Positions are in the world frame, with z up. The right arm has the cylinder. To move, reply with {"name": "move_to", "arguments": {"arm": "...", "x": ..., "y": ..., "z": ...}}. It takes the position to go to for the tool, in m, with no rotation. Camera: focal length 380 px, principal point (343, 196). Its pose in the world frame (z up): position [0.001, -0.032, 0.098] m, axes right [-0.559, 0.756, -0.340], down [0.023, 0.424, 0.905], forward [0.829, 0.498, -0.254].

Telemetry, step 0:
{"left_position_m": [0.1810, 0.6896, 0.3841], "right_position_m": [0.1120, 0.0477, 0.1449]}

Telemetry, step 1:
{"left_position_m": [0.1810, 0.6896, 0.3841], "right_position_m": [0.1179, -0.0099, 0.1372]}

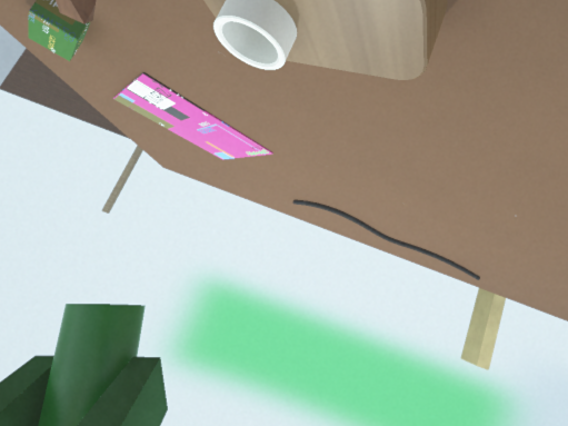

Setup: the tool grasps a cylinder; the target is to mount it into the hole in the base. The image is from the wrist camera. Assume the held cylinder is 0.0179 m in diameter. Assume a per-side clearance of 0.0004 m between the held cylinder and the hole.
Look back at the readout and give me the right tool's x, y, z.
[0.1179, -0.0099, 0.1372]

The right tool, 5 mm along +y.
{"name": "move_to", "arguments": {"arm": "right", "x": 0.1179, "y": -0.0049, "z": 0.1372}}

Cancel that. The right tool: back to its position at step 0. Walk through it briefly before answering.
Now at [0.1179, -0.0099, 0.1372]
Move by [-0.0059, 0.0576, 0.0077]
x: 0.1179 - 0.0059 = 0.1120
y: -0.0099 + 0.0576 = 0.0477
z: 0.1372 + 0.0077 = 0.1449
Answer: {"name": "move_to", "arguments": {"arm": "right", "x": 0.1120, "y": 0.0477, "z": 0.1449}}
